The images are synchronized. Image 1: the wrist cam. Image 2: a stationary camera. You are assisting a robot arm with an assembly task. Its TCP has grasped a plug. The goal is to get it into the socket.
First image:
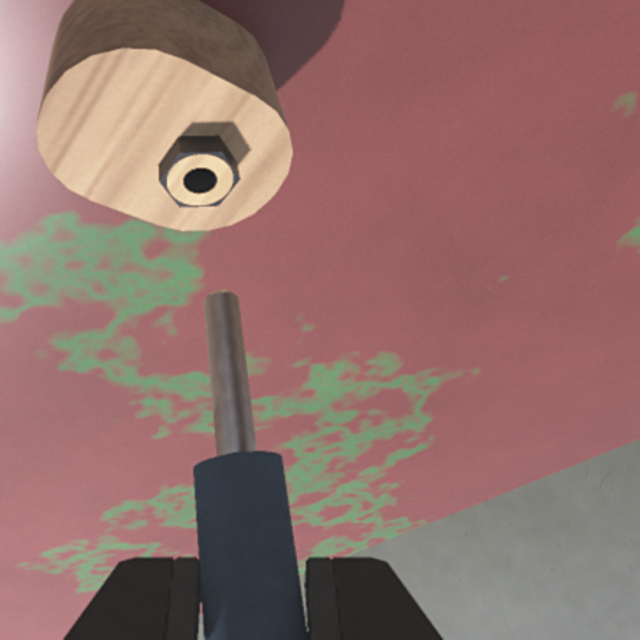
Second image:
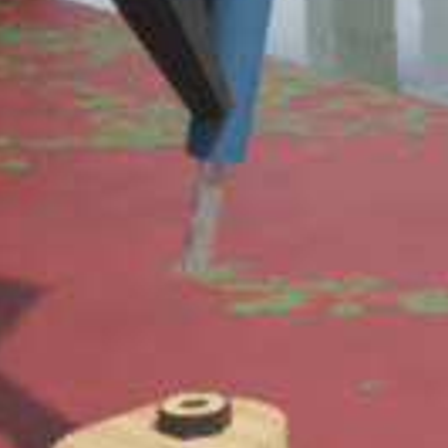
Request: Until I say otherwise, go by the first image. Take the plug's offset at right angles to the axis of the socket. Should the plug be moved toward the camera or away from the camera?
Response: toward the camera
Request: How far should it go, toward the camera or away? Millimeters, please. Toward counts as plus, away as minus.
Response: +1.1 mm
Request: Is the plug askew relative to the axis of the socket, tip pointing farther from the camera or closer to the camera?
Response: closer
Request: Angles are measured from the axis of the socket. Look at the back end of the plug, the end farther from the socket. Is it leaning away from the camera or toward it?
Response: Away
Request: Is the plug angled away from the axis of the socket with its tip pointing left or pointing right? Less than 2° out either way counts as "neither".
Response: neither
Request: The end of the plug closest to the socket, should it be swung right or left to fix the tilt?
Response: It should be swung left.
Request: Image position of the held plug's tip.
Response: (220, 295)
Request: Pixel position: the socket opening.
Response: (200, 180)
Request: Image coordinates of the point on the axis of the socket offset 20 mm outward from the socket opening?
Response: (214, 295)
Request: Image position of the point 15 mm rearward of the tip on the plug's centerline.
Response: (234, 431)
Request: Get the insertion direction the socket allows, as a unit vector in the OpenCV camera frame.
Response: [-0.14, -0.64, 0.75]
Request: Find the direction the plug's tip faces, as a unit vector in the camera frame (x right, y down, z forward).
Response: [-0.12, -0.80, 0.59]
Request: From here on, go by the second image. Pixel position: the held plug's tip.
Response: (194, 274)
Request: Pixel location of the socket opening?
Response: (193, 403)
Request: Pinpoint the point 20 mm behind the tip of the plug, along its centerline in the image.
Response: (217, 141)
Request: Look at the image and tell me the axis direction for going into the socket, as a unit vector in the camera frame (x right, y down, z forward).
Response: [0.03, 0.98, 0.17]
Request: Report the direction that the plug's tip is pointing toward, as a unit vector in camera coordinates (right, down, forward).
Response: [-0.20, 0.96, 0.21]
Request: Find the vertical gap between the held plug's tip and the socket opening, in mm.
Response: 19.3
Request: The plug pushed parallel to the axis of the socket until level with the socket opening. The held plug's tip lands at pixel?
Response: (201, 402)
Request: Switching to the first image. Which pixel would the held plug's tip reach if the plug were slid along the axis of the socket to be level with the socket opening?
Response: (205, 185)
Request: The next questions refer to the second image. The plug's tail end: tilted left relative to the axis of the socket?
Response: no
